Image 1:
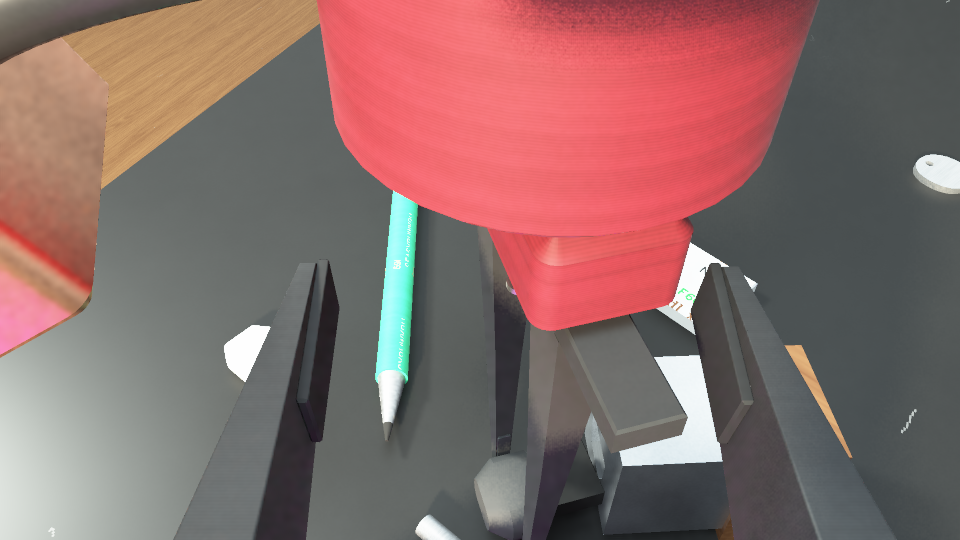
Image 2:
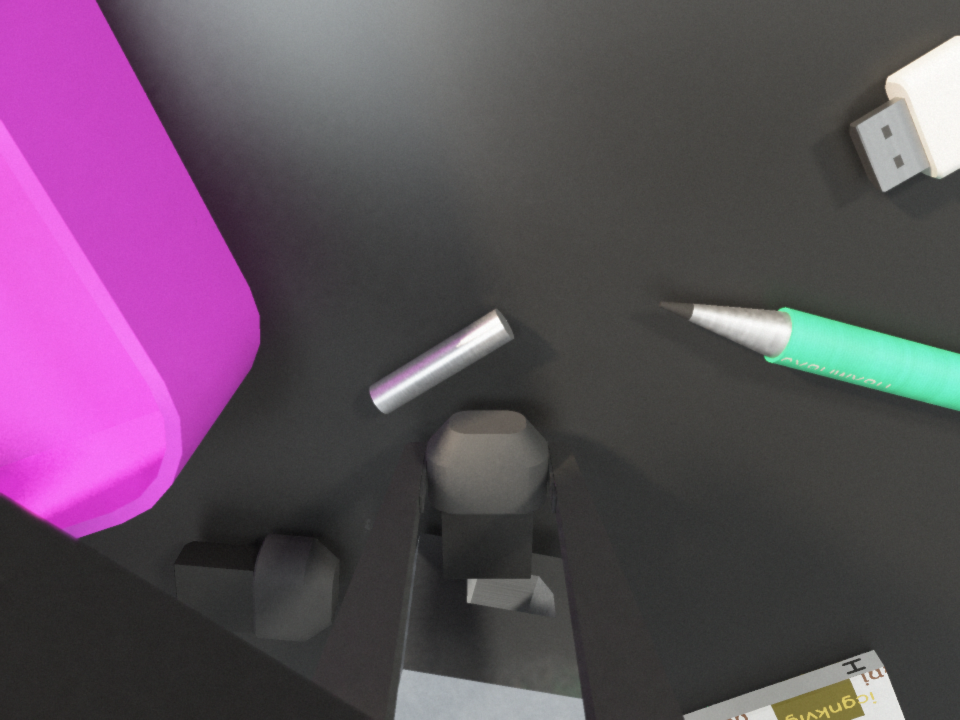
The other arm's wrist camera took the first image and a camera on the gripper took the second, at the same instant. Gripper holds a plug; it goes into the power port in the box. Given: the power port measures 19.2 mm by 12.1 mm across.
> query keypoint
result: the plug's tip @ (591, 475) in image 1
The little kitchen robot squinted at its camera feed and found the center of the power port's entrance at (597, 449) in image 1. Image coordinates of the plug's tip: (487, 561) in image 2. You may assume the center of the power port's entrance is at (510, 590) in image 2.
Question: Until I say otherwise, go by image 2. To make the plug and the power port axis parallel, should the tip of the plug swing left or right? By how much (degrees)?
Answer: left, 13°
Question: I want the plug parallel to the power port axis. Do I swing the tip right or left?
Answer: left
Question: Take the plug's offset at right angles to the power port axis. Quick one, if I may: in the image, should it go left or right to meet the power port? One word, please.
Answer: right
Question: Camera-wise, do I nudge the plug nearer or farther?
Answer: nearer
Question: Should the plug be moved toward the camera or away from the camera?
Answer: toward the camera
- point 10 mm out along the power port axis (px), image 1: (564, 450)
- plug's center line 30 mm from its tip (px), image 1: (498, 499)
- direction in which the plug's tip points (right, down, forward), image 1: [0.96, -0.19, 0.21]
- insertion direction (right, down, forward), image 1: [1.00, -0.03, 0.06]
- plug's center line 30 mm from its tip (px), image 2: (487, 444)
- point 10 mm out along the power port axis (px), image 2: (522, 554)
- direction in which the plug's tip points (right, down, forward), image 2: [0.00, 0.91, 0.41]
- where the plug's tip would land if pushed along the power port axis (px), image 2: (484, 569)
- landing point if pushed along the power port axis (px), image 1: (598, 474)
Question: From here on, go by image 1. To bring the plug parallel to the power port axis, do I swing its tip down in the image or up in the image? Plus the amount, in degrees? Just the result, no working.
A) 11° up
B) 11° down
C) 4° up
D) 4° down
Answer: B
